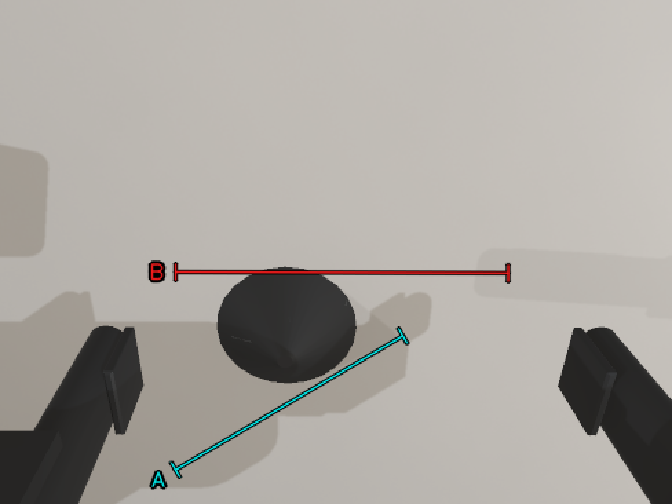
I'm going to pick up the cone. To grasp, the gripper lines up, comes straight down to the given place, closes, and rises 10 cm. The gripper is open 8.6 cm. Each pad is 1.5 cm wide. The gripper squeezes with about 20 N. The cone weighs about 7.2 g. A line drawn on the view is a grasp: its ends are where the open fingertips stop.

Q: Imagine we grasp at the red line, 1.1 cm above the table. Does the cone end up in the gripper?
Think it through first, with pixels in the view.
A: Open fingertips: [175, 271] and [508, 273]
Way in: clear.
Between the pads: nothing. They close 0.9 cm short of it.
Answer: No
